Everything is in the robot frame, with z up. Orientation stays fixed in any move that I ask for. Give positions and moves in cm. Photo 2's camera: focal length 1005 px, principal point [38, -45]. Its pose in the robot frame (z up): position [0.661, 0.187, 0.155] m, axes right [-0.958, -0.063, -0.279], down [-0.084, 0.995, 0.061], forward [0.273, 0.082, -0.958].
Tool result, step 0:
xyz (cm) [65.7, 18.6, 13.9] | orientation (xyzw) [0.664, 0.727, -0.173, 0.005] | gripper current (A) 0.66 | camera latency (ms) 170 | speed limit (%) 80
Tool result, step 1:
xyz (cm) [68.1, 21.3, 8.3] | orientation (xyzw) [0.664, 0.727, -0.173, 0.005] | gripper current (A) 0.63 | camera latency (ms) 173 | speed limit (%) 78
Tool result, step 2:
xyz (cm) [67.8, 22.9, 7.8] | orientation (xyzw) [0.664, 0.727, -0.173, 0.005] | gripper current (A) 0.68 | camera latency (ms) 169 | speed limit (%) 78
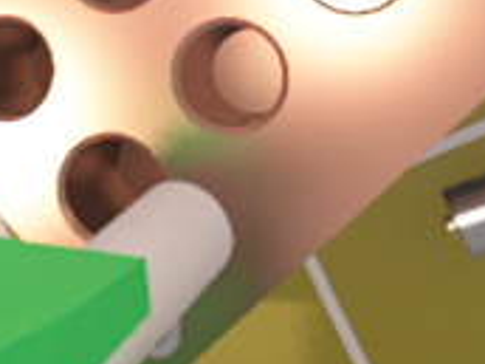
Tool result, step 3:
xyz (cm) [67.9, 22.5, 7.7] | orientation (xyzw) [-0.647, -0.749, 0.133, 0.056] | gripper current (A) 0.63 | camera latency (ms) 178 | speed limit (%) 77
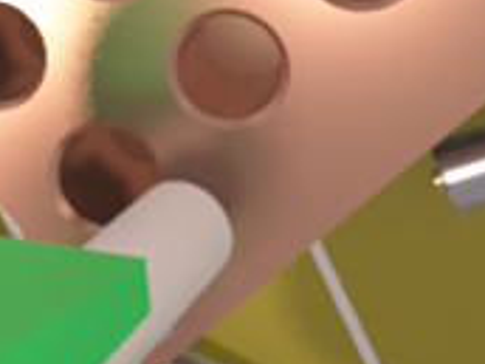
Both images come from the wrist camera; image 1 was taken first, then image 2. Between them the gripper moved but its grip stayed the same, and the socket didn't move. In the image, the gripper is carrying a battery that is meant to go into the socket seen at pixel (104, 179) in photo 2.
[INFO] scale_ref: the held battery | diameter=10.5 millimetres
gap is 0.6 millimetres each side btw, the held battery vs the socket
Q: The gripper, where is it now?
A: [67.9, 22.5, 7.7]
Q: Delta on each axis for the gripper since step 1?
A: [-0.2, 1.2, -0.6]
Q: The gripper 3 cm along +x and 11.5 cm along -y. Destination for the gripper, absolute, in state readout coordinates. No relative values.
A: [70.9, 11.0, 7.7]
